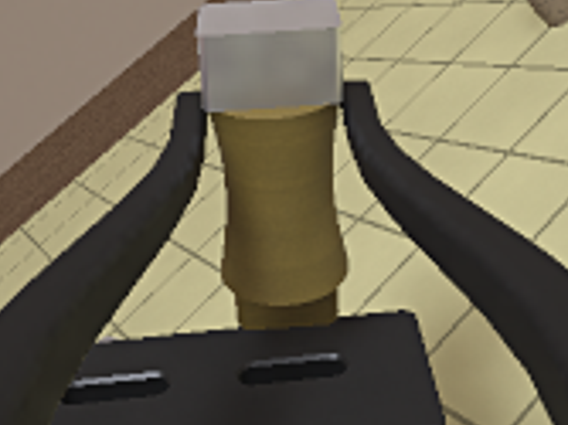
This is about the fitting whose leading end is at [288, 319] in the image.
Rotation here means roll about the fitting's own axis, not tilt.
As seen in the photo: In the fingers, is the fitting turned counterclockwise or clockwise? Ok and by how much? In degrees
0.0°
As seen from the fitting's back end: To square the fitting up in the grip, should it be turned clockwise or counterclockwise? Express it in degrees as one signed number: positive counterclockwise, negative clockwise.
0.0
